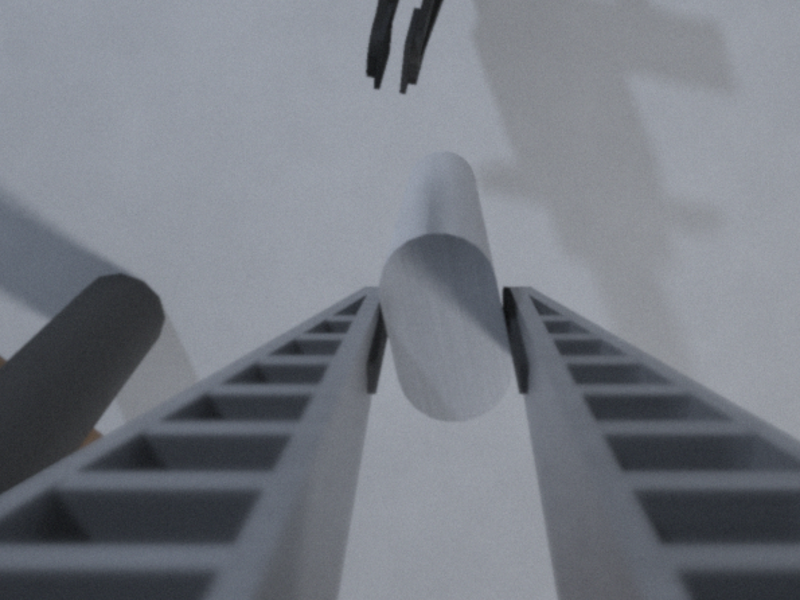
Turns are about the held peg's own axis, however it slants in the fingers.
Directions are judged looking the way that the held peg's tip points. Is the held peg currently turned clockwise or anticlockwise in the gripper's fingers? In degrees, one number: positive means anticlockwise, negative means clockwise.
11.4
